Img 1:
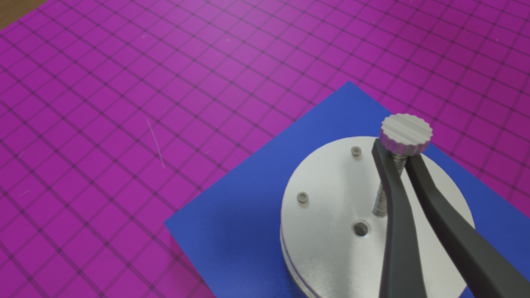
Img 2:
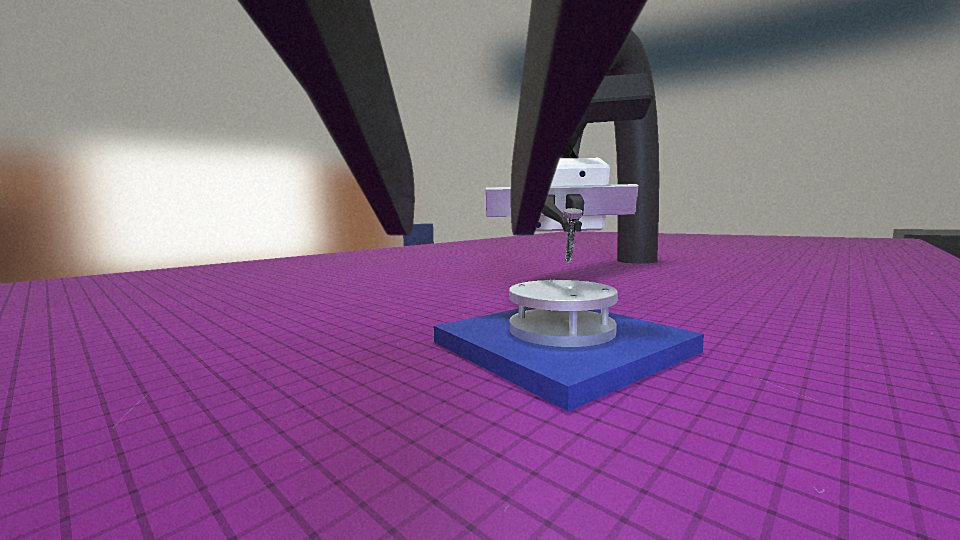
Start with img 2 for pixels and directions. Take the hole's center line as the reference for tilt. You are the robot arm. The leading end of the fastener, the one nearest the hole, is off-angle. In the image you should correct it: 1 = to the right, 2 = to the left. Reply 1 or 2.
1
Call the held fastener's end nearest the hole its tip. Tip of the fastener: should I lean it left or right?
Right.
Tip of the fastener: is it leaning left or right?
Left.
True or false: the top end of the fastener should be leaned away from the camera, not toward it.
True
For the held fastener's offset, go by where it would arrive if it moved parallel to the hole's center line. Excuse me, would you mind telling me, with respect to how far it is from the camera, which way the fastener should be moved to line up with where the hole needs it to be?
Farther from the camera
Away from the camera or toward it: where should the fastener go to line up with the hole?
Away from it
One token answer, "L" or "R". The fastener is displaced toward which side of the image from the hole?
L
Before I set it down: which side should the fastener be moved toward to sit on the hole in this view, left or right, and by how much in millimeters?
Right, 1.5 millimeters
